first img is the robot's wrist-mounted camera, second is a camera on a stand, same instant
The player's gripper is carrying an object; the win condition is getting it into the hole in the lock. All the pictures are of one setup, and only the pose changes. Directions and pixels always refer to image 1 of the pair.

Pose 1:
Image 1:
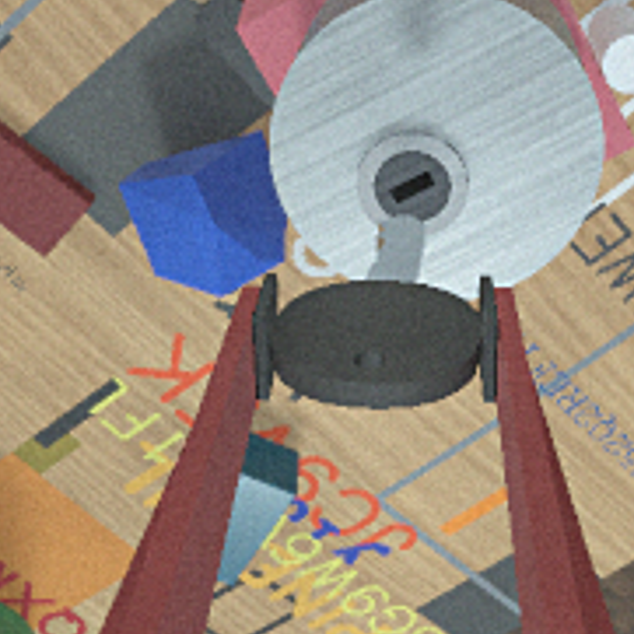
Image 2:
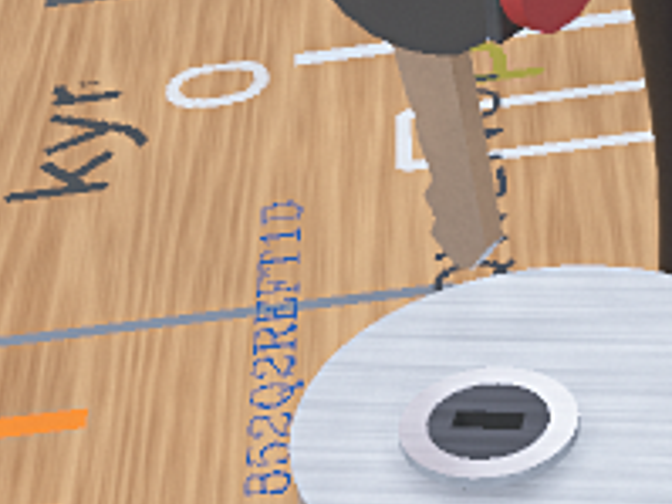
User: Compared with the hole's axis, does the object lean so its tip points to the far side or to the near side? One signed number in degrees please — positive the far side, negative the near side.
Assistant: -2

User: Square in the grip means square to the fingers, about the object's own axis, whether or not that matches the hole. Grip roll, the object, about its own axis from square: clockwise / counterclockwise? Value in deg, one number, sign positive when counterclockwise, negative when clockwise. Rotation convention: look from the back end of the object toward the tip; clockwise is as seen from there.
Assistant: 0

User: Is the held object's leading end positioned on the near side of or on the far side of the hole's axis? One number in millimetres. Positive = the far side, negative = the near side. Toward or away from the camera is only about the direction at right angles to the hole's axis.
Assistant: -1

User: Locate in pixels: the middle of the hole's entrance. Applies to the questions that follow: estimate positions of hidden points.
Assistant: (412, 187)

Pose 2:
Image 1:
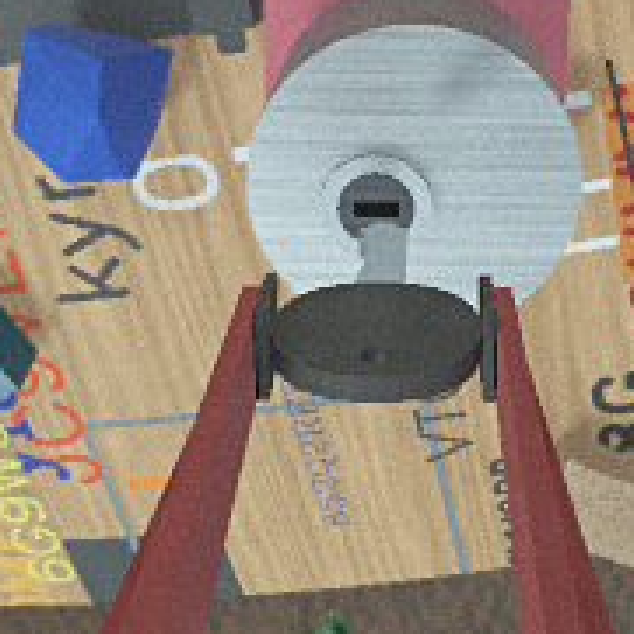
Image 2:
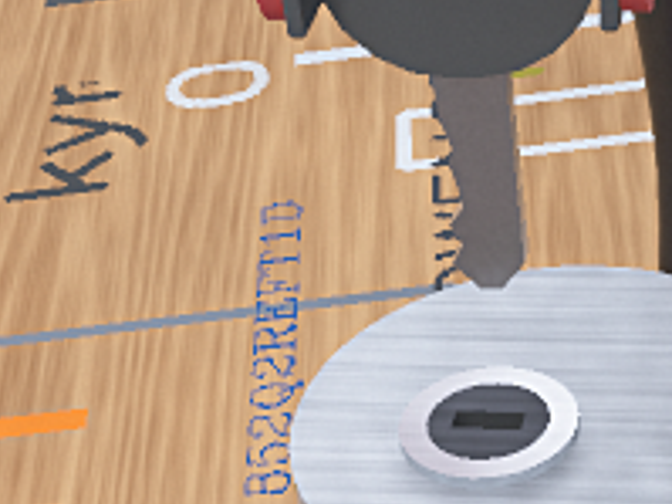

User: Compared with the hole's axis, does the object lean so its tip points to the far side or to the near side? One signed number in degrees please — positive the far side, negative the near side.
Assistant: 0

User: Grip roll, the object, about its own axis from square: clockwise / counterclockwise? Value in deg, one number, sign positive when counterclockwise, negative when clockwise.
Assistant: 0

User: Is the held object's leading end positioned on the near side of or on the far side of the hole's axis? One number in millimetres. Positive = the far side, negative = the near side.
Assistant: -3

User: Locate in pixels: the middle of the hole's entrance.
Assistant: (376, 208)

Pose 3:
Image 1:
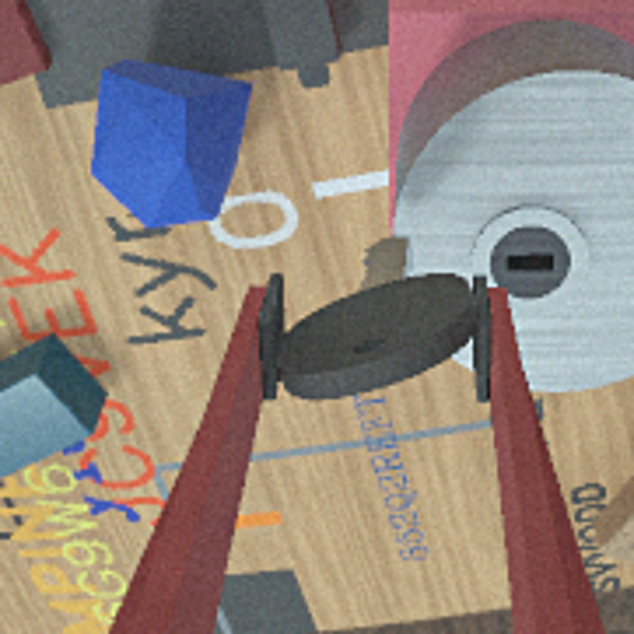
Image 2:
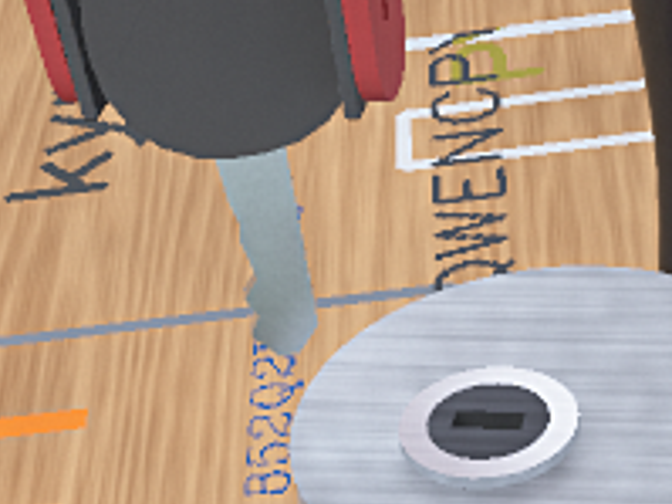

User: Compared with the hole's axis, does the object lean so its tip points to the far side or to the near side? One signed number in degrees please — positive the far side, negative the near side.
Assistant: 5

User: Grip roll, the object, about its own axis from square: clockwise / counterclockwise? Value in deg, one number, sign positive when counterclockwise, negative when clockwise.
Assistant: 19

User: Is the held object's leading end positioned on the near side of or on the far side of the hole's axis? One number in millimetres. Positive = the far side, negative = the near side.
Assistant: -8

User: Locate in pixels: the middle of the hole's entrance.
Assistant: (530, 262)

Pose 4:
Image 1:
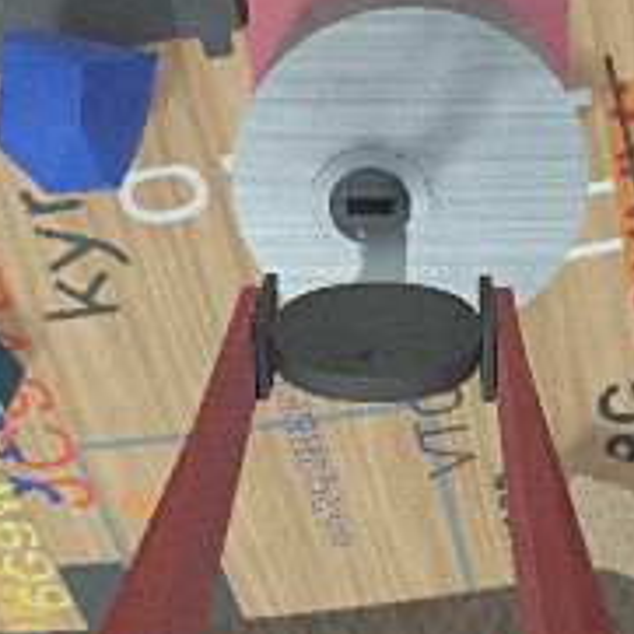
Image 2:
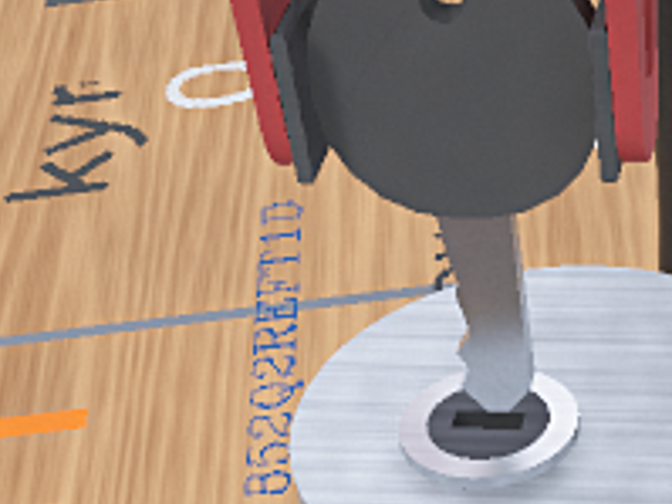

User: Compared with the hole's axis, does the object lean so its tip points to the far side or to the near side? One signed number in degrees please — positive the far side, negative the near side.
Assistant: -1

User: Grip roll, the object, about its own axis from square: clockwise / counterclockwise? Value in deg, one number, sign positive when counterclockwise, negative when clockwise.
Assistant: 0

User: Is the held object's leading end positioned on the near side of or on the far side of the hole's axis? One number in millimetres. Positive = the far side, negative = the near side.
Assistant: 2

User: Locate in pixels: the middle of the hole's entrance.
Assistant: (370, 206)
